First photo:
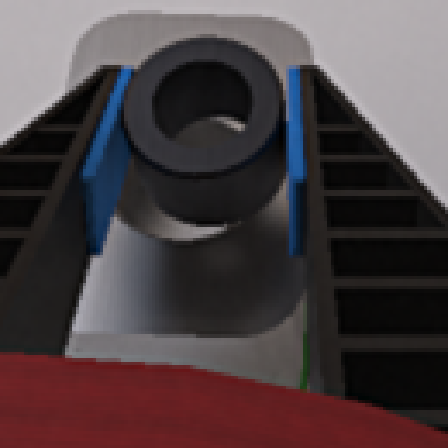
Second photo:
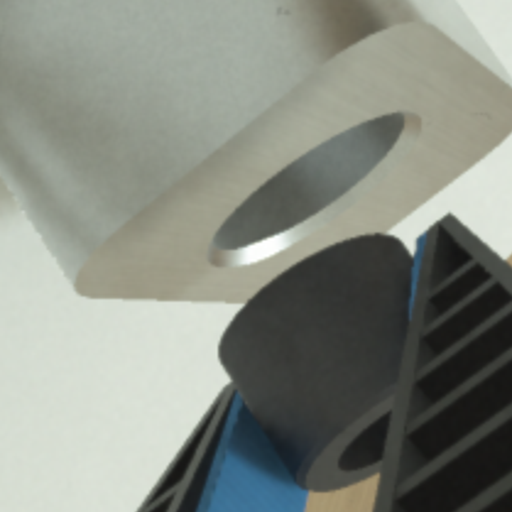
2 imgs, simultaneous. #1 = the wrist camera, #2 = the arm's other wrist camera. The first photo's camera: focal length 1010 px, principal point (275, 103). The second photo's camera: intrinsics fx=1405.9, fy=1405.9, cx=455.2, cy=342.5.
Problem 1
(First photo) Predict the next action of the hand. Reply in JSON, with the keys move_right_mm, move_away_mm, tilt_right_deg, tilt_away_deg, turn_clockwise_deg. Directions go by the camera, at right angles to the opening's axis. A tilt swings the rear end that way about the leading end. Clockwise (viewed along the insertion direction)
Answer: {"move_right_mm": -5.1, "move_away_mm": 7.3, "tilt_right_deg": 4, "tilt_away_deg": 10, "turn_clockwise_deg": 0}
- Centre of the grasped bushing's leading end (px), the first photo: (213, 157)
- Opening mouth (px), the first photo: (185, 169)
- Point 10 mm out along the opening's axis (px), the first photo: (181, 134)
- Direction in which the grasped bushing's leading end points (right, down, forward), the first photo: [0.05, 0.51, 0.86]
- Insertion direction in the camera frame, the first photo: [0.00, 0.65, 0.76]
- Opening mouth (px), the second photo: (316, 192)
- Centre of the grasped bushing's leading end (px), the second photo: (313, 305)
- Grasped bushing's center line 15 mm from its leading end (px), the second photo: (383, 409)
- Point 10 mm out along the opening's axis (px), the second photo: (363, 259)
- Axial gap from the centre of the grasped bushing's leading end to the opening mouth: 12.1 mm
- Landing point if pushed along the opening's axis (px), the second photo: (256, 219)
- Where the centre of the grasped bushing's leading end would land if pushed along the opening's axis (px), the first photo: (217, 200)
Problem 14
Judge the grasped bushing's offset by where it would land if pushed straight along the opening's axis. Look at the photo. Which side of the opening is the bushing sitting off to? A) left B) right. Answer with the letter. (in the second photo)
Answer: A
